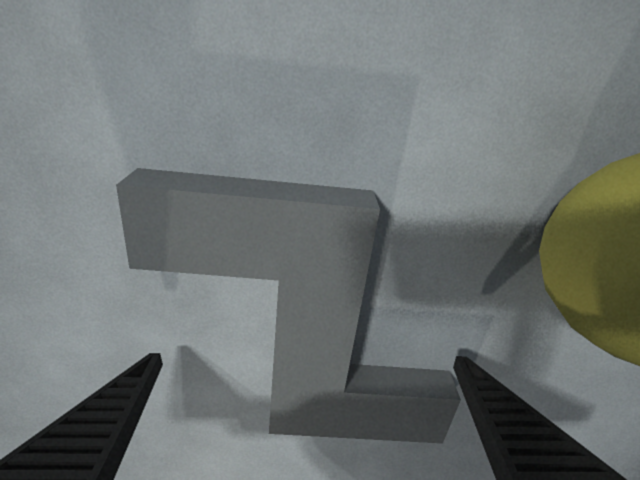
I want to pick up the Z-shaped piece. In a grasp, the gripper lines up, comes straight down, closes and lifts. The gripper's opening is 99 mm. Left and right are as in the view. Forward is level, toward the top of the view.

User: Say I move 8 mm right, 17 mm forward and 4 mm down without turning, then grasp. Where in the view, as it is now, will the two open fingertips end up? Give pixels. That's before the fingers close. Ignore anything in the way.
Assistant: (181, 311) and (485, 315)

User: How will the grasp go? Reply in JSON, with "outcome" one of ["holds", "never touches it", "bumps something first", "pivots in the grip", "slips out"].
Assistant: {"outcome": "holds"}
